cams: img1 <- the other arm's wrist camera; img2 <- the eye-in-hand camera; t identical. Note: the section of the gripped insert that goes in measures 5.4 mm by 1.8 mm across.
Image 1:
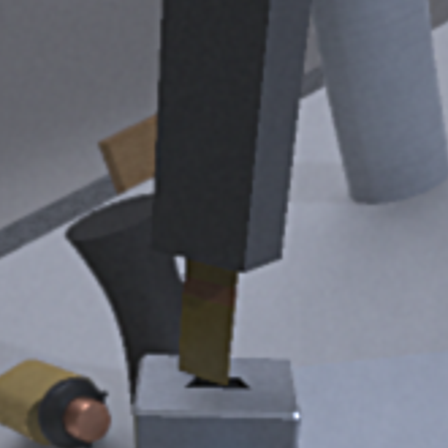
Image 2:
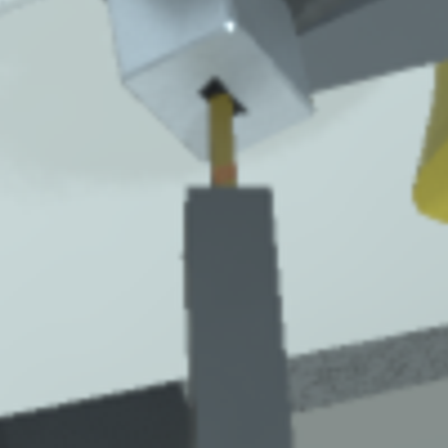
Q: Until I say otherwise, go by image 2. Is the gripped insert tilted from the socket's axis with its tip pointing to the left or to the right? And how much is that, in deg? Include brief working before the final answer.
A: Tip at (218, 112)
30 mm back along its center line: (239, 428)
If it were straight, that would be at (285, 424)
The difference has a component of 46.1 px to the left
At about 13.78 px/mm, that's 46.1 / 13.78 = 3.3 mm
Its rear end leans asin(3.3 / 30) = 6° that way, so its tip points to the right
Final answer: 6° right

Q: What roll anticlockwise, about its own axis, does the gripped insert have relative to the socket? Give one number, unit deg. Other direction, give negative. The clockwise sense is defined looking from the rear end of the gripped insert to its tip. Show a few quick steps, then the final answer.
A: Across its tip, its midline runs from (208, 112) to (229, 112)
Matched to the socket, that would run from (209, 116) to (228, 108)
So it's rolled about 32° clockwise
Final answer: -32

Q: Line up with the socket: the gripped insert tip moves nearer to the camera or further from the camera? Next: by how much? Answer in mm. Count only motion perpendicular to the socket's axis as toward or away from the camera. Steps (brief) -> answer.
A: Image 2: tip at (218, 112), socket at (220, 100)
Image 1: tip at (207, 375), socket at (217, 382)
Let g be the gap along the axis, d the offset away from image 2's camera, and s the offset to the right in image 2
s ≈ -0.4 mm
In image 2 it looks 1.0 mm out along the axis: 0.77 g + 0.64 d = 1.0
In image 1 it looks -1.0 mm across the axis (right is positive): -0.93 d - 0.36 s = -1.0
Solving: g = 0.3 mm, d = 1.2 mm
Final answer: 1.2 mm nearer

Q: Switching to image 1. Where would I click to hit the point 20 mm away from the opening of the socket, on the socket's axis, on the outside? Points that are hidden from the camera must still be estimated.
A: (223, 158)

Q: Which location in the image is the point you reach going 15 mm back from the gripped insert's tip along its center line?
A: (220, 210)

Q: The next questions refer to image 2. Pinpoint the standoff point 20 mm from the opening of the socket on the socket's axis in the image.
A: (264, 299)

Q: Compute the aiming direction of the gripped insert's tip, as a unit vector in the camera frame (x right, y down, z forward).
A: [-0.10, -0.79, 0.61]

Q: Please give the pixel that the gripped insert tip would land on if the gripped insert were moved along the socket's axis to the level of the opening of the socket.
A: (218, 110)

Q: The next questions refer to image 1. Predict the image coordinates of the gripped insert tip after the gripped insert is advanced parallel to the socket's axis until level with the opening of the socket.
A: (207, 378)

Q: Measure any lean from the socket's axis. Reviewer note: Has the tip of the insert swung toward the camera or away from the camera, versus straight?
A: The tip has swung 6° toward the camera.

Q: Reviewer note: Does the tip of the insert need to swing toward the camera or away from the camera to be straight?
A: The tip needs to swing 6° away from the camera.
